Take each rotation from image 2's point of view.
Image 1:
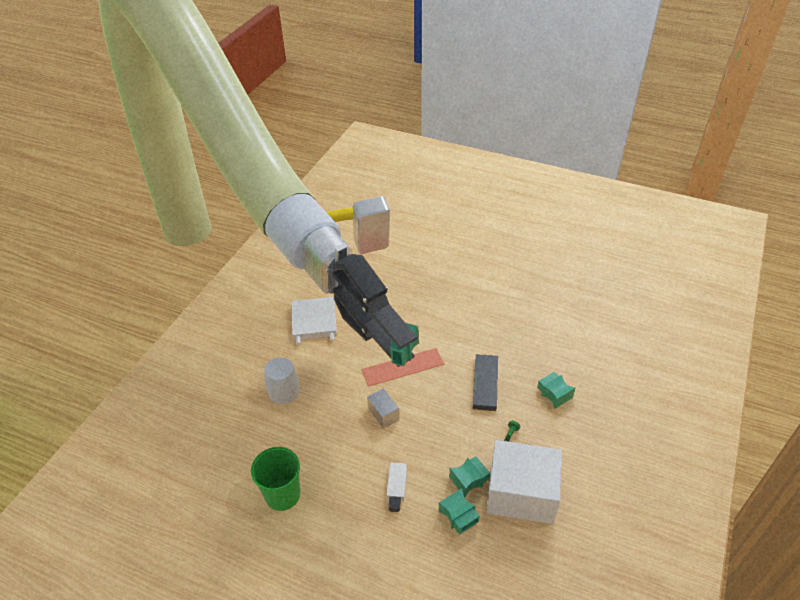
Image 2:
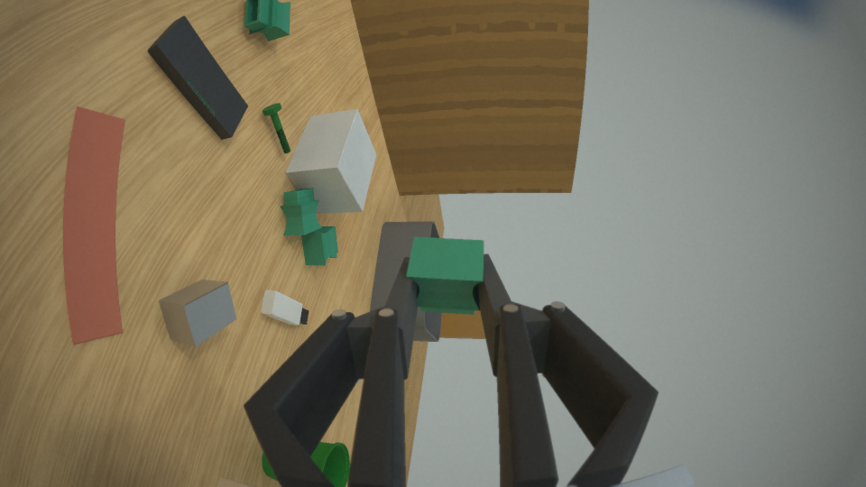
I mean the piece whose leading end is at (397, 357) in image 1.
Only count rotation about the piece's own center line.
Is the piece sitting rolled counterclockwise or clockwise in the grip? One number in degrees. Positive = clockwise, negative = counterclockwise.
7
